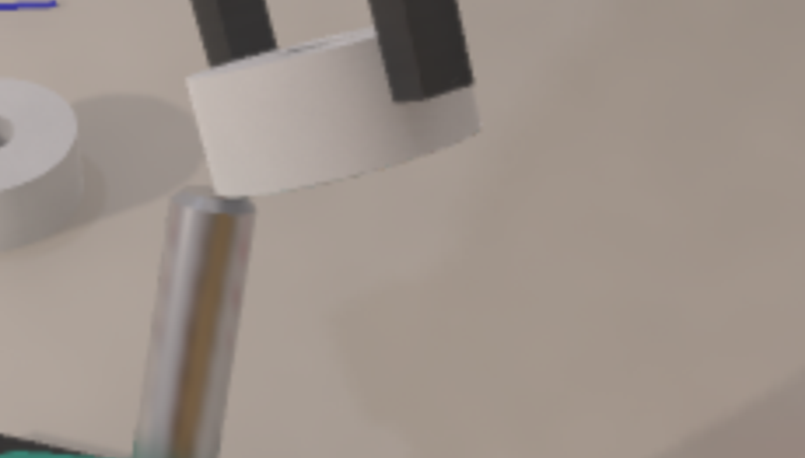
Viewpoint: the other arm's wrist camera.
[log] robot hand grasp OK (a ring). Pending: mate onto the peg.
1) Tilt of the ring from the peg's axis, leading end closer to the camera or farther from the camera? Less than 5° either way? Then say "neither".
neither

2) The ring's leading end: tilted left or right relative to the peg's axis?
right

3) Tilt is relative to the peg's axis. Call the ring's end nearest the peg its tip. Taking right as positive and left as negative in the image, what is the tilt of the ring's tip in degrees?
23°

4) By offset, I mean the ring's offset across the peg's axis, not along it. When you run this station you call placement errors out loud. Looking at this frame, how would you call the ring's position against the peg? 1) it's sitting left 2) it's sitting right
2

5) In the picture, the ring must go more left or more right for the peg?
More left
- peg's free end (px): (215, 192)
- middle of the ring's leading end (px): (349, 159)
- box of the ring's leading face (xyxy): [217, 123, 482, 198]
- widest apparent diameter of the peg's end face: 65 px
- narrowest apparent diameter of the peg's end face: 12 px
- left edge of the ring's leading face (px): (217, 193)
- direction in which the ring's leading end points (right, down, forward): [0.24, 0.96, 0.11]
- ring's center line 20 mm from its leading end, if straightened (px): (367, 48)
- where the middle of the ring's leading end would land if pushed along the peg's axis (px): (341, 212)
